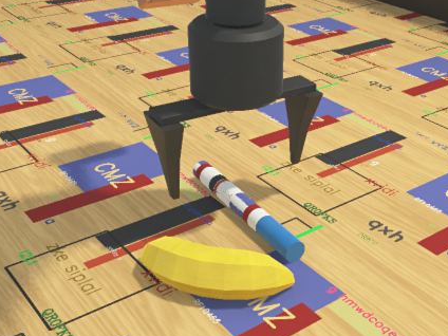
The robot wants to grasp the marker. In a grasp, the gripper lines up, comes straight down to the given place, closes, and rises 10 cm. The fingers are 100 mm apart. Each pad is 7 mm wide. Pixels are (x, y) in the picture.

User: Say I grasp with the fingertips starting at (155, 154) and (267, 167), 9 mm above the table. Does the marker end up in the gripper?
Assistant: No
